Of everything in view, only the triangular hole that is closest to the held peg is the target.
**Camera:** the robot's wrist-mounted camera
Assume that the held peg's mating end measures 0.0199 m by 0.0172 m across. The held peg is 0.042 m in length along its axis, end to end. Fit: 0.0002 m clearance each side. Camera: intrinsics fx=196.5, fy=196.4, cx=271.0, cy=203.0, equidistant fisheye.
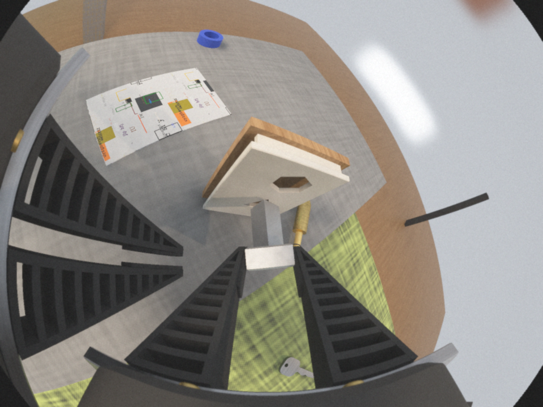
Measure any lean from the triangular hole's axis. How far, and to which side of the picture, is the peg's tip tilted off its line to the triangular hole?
5° to the left
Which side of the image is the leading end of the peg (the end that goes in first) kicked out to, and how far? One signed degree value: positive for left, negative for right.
5°
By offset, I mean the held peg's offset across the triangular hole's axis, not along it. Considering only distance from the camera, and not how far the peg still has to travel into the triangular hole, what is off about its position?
It is too close to the camera
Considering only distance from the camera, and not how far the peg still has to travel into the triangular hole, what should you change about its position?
Move it farther from the camera
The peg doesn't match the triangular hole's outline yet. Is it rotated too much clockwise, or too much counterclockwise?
It's rotated too much counterclockwise.
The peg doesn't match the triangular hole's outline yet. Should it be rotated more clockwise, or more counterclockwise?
It should be rotated more clockwise.
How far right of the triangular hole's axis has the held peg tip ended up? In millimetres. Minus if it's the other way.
3.4
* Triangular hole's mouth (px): (259, 205)
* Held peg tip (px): (264, 204)
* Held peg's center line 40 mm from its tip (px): (270, 265)
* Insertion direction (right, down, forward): [-0.01, -0.94, 0.33]
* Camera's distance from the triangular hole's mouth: 13.4 cm
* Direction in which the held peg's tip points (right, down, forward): [-0.10, -0.94, 0.31]
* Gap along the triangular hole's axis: 1.1 mm
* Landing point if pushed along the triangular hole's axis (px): (264, 202)
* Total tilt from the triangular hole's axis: 5°
